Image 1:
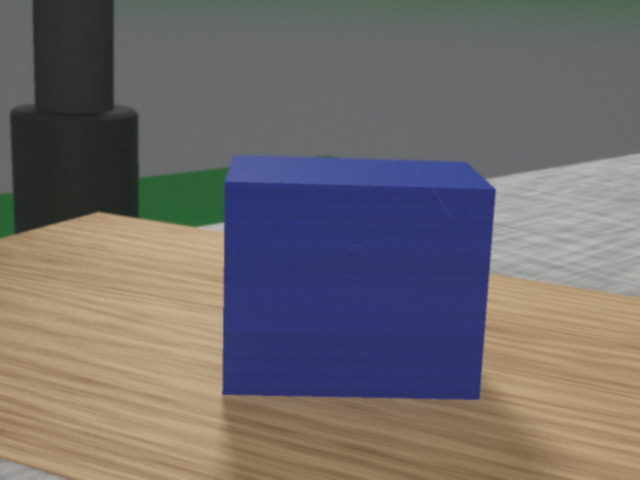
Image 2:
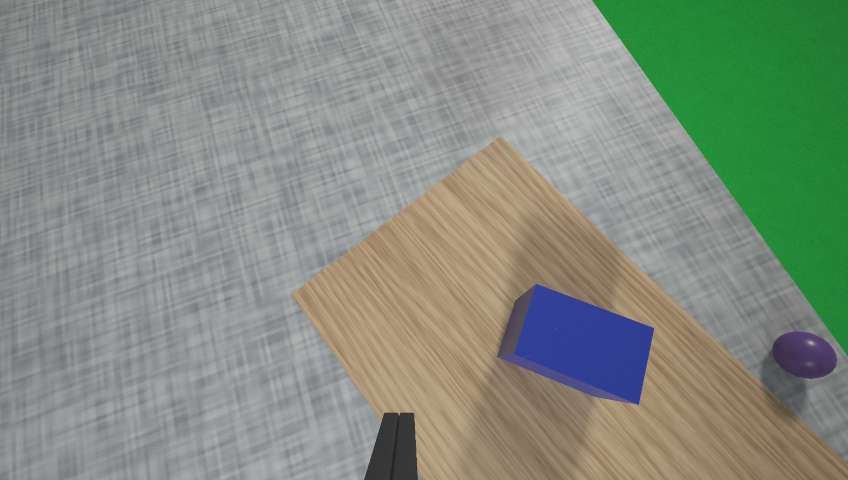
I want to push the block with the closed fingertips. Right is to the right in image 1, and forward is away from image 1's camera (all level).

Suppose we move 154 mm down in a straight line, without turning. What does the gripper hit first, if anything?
The table
